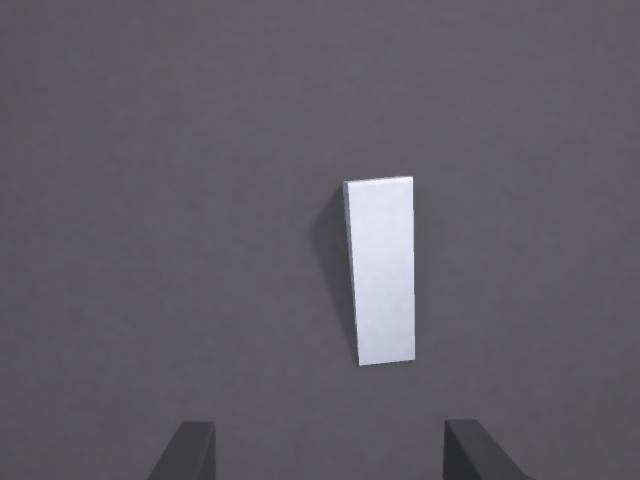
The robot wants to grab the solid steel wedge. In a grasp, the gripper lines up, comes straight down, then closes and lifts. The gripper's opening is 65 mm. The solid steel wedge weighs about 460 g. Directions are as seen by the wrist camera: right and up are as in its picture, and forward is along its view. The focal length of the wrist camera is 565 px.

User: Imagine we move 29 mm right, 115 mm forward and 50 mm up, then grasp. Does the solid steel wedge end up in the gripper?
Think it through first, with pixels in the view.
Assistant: Open fingertips: (319, 260) and (451, 260)
Their height above the table: 32 mm
Way in: clear.
Between the pads: nothing. They close 7 mm short of it.
Answer: No
